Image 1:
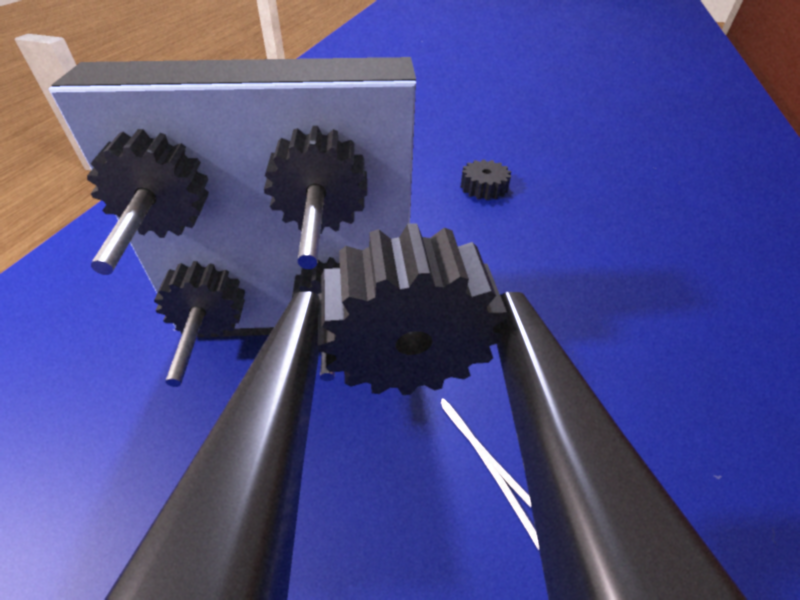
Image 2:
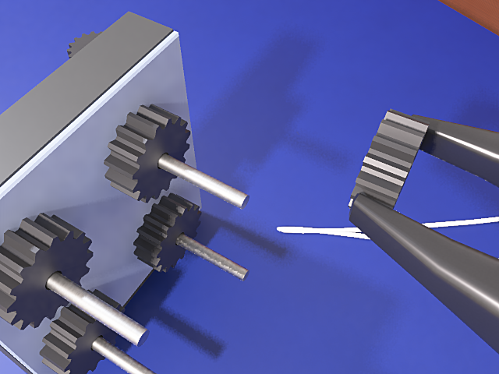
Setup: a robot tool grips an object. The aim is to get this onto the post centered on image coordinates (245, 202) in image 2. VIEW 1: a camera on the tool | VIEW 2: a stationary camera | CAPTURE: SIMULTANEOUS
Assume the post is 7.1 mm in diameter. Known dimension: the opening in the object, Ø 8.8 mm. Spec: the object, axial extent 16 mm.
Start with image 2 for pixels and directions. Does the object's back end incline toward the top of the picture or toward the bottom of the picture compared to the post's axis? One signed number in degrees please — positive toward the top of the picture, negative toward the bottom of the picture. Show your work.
Leading end at [369, 159]
10 mm back along its center line: [392, 168]
If it were straight, that would be at [392, 169]
The difference has a component of 1.2 px toward the top of the picture
At about 2.46 px/mm, that's 1.2 / 2.46 = 0.5 mm
Its back end leans asin(0.5 / 10) = 3° that way, so its leading end points toward the bottom of the picture
Final answer: 3
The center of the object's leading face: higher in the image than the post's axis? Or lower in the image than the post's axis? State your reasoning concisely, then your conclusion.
Leading end at [369, 159], post at [245, 202]
Gap along the axis ≈ 41.3 mm
Pushed straight on, it lands at [282, 121]
Its miss has a component of 89.1 px toward the top of the picture
Scale that way ≈ 2.26 px/mm
Offset = 89.1 / 2.26 = 39.4 mm
Final answer: Higher
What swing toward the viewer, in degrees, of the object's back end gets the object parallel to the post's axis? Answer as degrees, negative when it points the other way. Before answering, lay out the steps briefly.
If it were straight, the object would be seen about 83° from end-on
It's seen about 85° from end-on
Its back end leans 85 - 83 = 2° away from the viewer, so its leading end points toward the viewer
Final answer: 2
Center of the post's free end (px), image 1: [307, 261]
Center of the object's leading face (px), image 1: [404, 293]
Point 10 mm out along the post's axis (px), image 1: [304, 280]
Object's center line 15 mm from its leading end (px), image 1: [413, 338]
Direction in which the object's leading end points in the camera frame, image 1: [-0.11, -0.72, 0.69]
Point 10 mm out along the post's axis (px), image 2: [264, 212]
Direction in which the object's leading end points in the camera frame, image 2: [-0.88, -0.38, 0.27]
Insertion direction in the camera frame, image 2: [-0.85, -0.42, 0.31]
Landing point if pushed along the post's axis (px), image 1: [395, 203]
